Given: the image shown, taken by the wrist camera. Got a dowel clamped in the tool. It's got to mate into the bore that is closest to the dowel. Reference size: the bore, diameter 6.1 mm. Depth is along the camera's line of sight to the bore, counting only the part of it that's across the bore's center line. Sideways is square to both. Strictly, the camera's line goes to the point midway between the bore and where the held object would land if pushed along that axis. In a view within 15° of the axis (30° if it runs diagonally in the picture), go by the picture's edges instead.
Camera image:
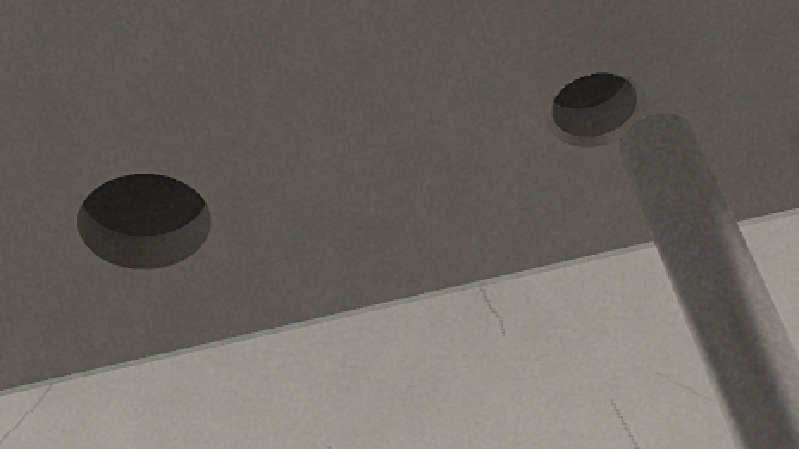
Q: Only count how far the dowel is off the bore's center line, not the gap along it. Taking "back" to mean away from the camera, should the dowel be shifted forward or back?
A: back
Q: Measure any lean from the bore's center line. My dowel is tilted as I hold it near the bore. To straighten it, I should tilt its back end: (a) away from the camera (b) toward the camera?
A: a
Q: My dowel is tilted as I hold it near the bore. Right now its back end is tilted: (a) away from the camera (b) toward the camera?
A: b
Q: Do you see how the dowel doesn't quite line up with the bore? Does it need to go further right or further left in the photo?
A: It needs to go further left.
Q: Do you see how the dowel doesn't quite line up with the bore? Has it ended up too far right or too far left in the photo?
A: It's ended up too far right.
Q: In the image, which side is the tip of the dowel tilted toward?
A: Left
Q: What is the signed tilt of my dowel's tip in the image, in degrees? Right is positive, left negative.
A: -2°
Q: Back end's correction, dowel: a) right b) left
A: b
